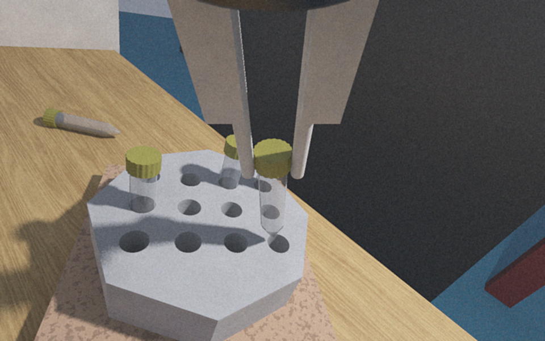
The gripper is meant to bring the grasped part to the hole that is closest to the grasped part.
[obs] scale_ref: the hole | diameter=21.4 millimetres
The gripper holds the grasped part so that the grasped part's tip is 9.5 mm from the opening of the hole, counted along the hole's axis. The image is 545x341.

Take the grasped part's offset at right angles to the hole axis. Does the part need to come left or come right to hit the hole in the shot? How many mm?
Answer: Right, 8.2 mm
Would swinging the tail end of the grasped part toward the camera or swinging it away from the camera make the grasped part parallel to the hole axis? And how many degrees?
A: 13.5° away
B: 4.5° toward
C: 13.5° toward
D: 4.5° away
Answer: A
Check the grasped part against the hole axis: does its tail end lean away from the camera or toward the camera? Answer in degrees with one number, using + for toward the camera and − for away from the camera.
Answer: 13.5
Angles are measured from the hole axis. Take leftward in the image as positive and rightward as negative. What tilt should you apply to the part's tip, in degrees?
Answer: 12.7°
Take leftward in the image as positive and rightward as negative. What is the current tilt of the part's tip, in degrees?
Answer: -12.7°
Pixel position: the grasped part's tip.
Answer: (272, 234)
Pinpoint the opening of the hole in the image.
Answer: (278, 243)
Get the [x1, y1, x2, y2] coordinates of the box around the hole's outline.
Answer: [267, 234, 289, 253]
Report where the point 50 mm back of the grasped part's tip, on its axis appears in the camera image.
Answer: (272, 197)
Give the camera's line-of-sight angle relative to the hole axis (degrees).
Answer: 43.2°
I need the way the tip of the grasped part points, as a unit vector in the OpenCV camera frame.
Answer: [0.00, 0.72, 0.69]
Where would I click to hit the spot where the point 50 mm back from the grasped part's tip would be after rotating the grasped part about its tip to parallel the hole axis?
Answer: (290, 192)
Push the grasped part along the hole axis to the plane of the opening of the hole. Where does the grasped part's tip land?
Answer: (269, 241)
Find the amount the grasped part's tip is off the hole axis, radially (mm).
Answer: 8.5 mm
